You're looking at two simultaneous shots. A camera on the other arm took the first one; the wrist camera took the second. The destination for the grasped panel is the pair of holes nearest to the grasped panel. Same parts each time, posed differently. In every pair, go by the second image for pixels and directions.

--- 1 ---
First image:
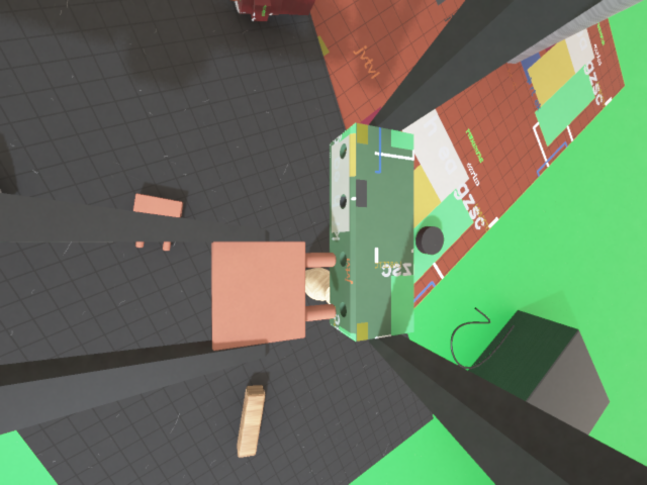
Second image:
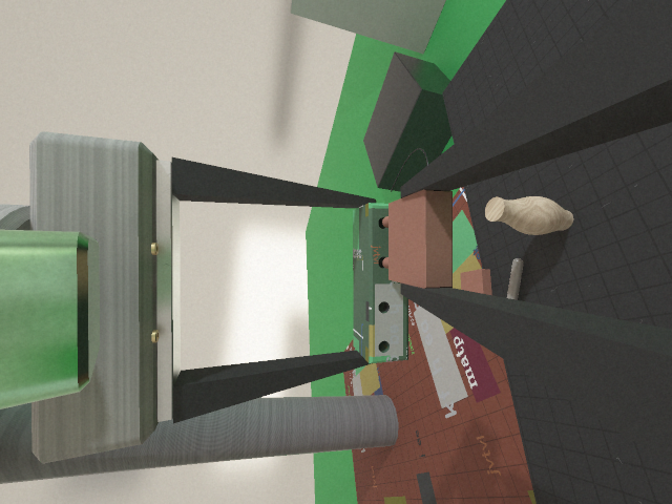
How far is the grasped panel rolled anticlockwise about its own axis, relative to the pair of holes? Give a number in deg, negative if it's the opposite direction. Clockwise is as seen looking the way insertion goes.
0

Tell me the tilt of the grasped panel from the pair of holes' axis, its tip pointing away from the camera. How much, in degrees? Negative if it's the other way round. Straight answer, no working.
0

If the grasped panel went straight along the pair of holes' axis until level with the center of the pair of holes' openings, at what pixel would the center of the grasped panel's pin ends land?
[383, 242]

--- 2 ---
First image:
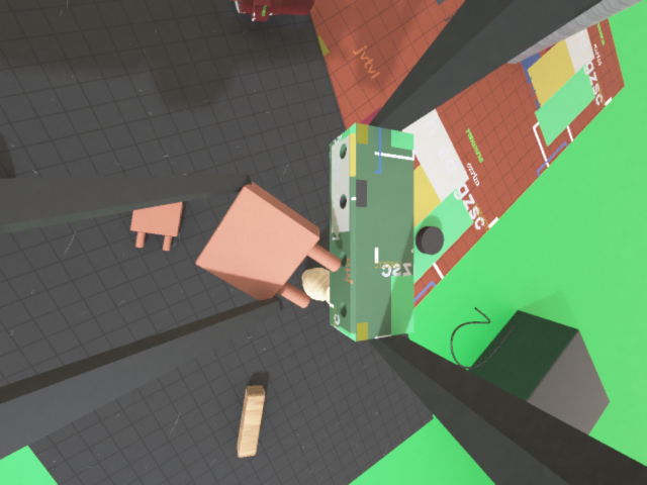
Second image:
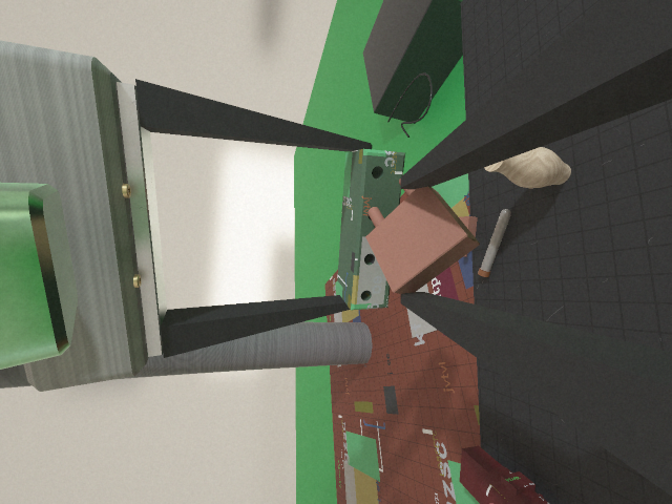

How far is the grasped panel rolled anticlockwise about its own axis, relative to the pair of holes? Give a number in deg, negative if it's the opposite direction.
-28

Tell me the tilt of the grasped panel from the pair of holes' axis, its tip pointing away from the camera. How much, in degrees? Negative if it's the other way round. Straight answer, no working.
-10

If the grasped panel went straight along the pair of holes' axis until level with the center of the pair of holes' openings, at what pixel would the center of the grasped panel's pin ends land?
[380, 194]
